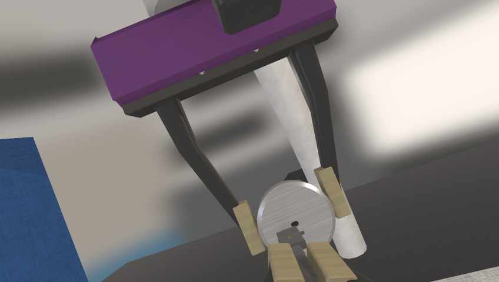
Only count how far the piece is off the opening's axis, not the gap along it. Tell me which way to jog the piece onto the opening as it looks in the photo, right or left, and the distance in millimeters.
Right, 5.1 millimeters

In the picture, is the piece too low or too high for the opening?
It's too low in the picture.

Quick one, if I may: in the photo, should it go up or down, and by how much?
Up, 3.6 mm

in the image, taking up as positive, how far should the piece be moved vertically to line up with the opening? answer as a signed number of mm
+3.6 mm

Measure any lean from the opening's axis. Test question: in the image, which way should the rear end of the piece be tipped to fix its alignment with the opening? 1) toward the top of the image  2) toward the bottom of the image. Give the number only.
2

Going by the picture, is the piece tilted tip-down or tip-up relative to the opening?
tip-down
